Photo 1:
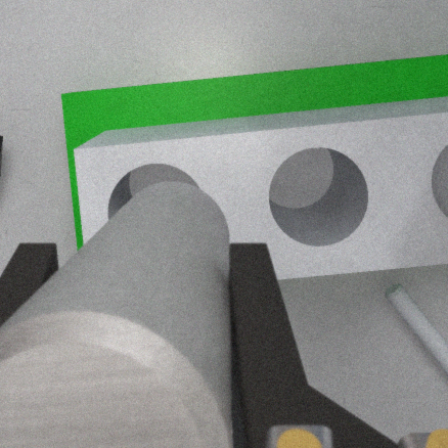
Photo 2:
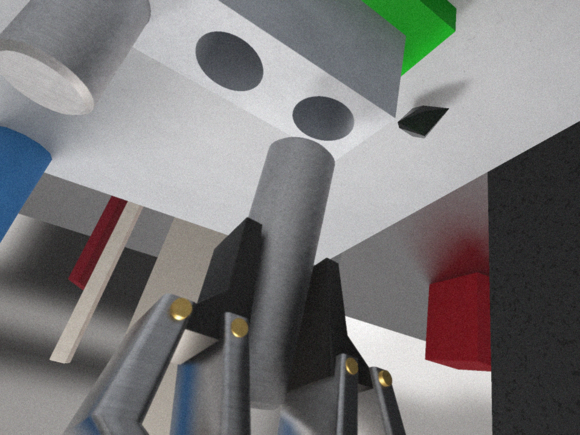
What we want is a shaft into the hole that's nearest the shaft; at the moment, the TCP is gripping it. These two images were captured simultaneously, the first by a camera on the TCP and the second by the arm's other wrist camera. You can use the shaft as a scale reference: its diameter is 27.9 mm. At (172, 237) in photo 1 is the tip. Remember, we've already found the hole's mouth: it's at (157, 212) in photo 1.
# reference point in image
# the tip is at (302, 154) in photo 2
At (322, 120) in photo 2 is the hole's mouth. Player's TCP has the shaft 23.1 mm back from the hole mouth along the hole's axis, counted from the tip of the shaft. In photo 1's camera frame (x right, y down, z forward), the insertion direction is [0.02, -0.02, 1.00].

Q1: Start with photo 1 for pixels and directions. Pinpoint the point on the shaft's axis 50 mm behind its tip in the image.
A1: (142, 310)
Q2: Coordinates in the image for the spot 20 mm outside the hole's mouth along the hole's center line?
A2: (150, 232)
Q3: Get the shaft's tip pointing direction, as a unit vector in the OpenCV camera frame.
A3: [0.05, 0.04, 1.00]
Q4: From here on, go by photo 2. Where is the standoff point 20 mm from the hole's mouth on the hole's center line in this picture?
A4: (314, 156)
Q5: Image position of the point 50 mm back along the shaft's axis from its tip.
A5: (272, 271)
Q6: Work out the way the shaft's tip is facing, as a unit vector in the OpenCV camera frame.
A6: [0.23, -0.90, 0.36]
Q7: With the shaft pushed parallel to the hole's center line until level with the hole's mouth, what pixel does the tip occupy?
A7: (313, 112)
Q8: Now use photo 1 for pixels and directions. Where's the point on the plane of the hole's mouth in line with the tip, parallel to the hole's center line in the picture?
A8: (177, 214)
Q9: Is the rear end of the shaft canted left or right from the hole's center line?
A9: Left
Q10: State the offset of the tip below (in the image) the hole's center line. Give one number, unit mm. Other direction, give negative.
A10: +0.4
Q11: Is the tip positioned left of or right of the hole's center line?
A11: Right
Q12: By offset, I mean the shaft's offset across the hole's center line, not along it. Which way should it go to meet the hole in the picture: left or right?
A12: Left
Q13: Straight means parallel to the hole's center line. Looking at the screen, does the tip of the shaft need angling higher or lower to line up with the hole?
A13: Higher
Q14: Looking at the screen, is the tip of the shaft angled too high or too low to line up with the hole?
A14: Too low
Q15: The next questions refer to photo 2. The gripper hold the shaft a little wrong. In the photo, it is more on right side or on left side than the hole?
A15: Left side
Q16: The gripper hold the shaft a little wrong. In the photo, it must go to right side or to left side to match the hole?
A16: Right side
